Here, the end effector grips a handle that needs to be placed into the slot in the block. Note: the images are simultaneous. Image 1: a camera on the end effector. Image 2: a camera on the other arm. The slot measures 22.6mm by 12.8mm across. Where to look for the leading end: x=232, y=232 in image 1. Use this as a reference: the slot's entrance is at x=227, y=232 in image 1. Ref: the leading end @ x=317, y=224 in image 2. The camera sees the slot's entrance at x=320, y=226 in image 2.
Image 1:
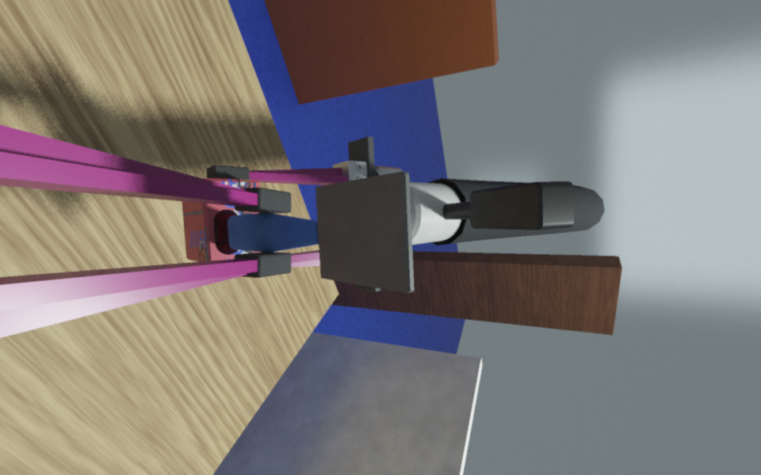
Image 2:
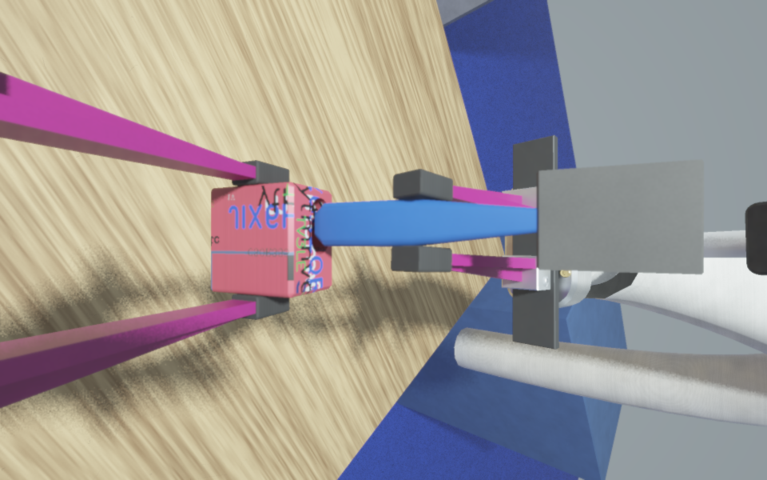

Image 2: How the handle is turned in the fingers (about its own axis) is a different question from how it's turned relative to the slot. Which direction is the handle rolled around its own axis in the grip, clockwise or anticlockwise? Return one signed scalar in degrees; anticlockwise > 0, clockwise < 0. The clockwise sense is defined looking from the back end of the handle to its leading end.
4
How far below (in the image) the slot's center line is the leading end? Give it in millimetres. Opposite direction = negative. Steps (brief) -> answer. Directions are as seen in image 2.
Leading end at x=317, y=224, slot at x=320, y=226
Gap along the axis ≈ 0.2 mm
Pushed straight in, it lands at x=317, y=224
Its miss has a component of 1.4 px toward the top of the picture
Scale that way ≈ 2.51 px/mm
Offset = 1.4 / 2.51 = 0.6 mm
=> -0.6
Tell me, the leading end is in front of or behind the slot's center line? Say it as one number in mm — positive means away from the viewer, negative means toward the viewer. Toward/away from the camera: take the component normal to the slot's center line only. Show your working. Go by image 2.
Image 2: leading end at x=317, y=224, slot at x=320, y=226
Image 1: leading end at x=232, y=232, slot at x=227, y=232
Let g be the gap along the axis, d the offset away from image 2's camera, and s the offset downward in image 2
s ≈ -0.5 mm
In image 2 it looks -1.1 mm out along the axis: 0.84 g + 0.55 d = -1.1
In image 1 it looks 2.2 mm out along the axis: 0.32 g - 0.94 d - 0.1 s = 2.2
Solving: g = 0.2 mm, d = -2.2 mm
=> -2.2
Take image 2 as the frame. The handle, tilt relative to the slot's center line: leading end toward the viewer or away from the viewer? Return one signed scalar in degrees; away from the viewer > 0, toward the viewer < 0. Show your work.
If it were straight, the handle would be seen about 56° from end-on
It's seen about 56° from end-on
Its back end leans 56 - 56 = 0°
=> 0
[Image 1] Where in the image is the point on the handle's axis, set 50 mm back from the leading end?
x=279, y=232
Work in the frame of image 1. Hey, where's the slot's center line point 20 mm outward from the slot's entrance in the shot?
x=243, y=232
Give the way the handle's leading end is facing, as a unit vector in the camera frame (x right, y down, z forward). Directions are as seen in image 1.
[-0.68, -0.01, 0.73]
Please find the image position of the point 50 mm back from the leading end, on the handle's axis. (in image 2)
x=442, y=222
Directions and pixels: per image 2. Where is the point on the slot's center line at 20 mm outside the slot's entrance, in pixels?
x=365, y=225
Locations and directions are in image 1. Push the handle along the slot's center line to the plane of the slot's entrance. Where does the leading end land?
x=232, y=232
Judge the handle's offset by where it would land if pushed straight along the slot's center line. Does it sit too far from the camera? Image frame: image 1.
Yes.
